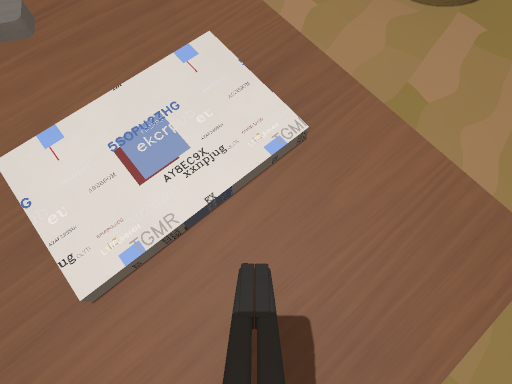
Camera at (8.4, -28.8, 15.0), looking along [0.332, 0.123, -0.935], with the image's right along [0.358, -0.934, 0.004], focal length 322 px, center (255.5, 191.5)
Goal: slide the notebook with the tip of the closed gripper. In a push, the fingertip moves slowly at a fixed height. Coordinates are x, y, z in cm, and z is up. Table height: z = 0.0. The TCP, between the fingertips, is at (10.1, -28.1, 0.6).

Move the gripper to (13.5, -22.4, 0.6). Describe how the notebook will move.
It slides along with almost no turn.
